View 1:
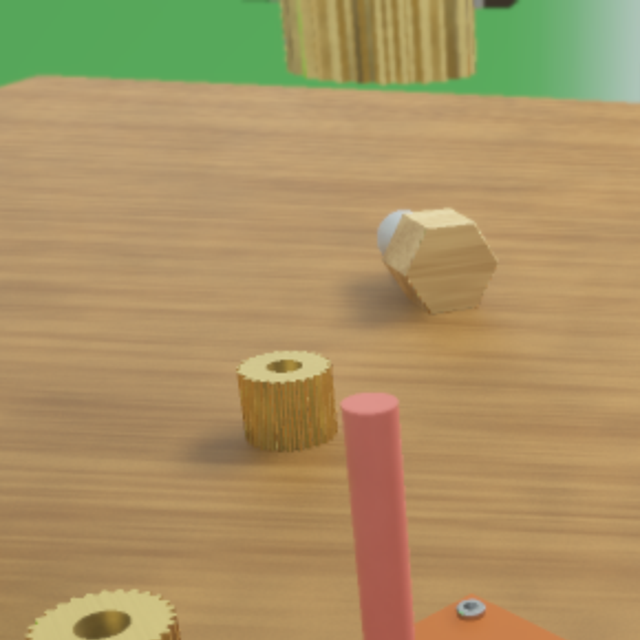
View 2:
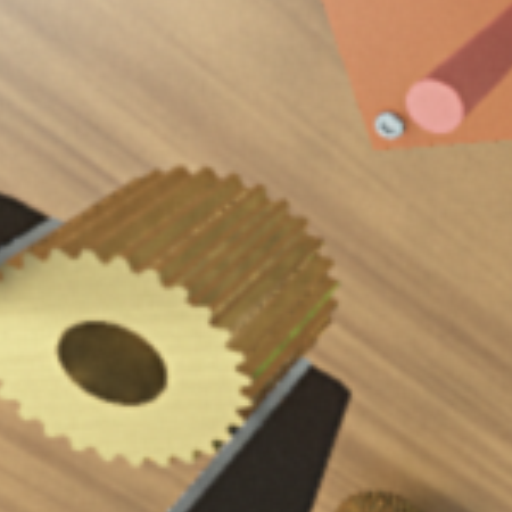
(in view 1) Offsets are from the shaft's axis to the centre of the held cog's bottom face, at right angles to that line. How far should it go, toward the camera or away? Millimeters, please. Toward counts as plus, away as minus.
+7.9 mm

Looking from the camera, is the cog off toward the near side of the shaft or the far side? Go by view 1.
Far side

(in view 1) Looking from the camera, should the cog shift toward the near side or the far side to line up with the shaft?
Near side

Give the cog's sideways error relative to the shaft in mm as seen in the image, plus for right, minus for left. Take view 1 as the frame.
+5.1 mm

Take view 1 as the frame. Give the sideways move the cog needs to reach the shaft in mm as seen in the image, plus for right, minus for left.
-5.1 mm
